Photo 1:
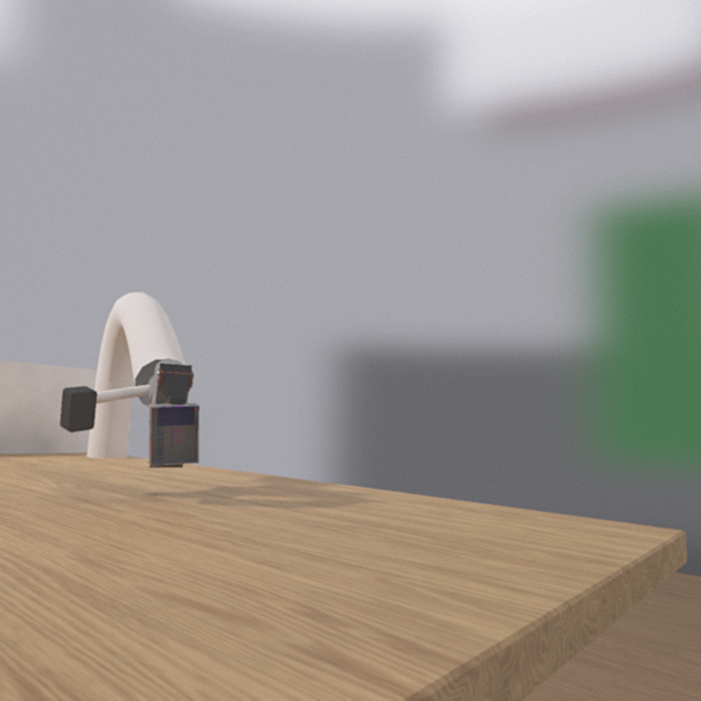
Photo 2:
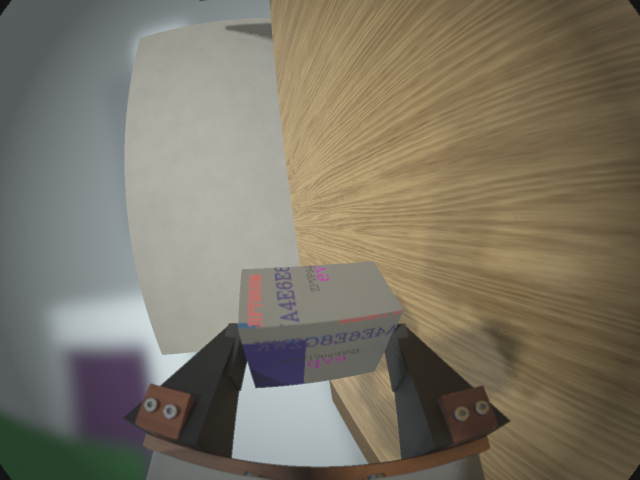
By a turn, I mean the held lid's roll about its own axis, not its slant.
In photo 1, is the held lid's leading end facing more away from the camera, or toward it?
Toward
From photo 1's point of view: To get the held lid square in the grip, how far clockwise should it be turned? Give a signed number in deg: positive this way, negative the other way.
4
